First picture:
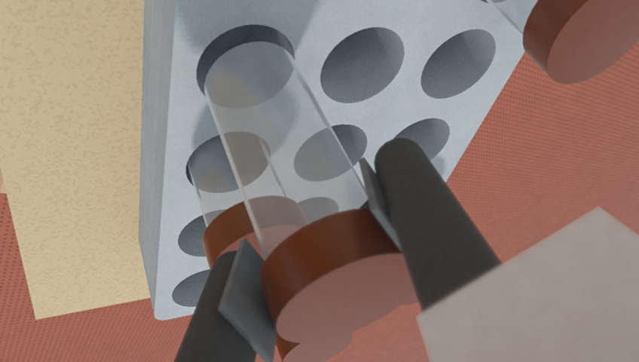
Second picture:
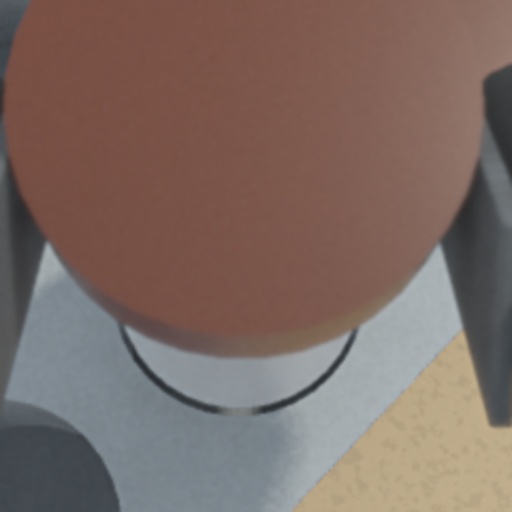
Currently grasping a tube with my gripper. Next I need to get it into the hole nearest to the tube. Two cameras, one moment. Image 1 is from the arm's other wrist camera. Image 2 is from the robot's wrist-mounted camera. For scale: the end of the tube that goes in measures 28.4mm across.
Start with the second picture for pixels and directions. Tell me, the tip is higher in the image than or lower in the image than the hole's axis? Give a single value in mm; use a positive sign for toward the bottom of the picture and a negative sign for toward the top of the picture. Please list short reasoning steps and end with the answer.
Tip at (239, 285), hole at (238, 286)
Gap along the axis ≈ 6.6 mm
Pushed straight in, it lands at (239, 295)
Its miss has a component of 9.1 px toward the bottom of the picture
Scale that way ≈ 8.15 px/mm
Offset = 9.1 / 8.15 = 1.1 mm
Final answer: 1.1
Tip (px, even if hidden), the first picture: (251, 80)
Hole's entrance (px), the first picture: (247, 69)
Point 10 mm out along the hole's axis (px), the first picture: (256, 89)
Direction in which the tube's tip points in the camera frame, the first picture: [-0.36, -0.73, 0.58]
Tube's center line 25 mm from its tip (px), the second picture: (240, 242)
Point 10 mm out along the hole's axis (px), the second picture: (238, 270)
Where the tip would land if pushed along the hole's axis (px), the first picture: (244, 67)
